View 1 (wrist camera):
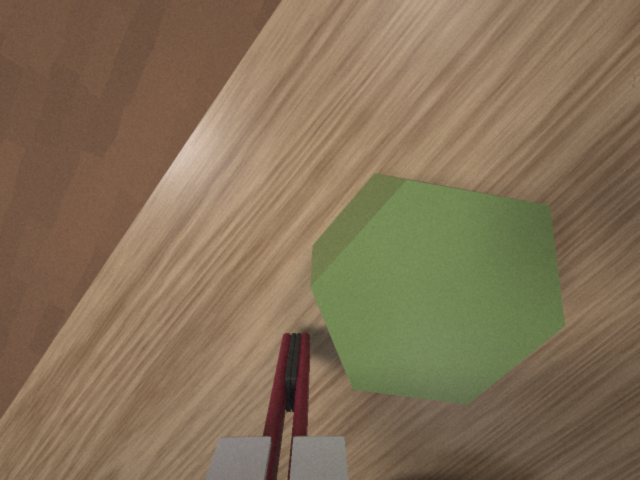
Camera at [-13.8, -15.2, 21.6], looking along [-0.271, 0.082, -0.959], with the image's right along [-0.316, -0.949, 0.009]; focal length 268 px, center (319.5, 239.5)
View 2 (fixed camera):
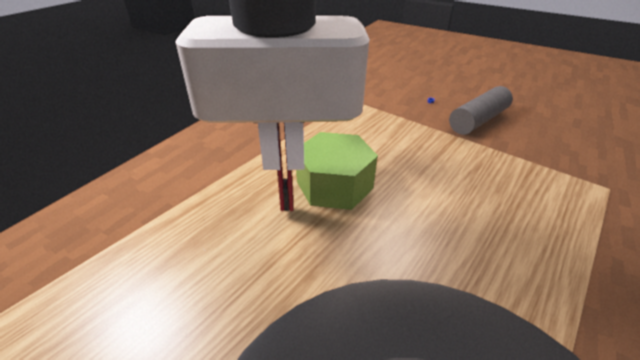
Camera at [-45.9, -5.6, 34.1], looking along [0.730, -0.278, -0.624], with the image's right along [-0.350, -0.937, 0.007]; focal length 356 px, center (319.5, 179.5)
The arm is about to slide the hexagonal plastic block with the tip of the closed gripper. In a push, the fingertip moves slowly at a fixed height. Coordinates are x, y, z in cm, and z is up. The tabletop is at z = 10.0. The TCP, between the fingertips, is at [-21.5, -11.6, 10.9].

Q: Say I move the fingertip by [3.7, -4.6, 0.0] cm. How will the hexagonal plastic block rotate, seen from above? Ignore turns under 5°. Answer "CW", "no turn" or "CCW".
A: CW

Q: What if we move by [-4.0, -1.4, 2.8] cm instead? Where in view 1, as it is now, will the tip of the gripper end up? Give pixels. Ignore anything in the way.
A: [356, 461]

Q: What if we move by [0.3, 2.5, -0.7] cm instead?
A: [248, 347]
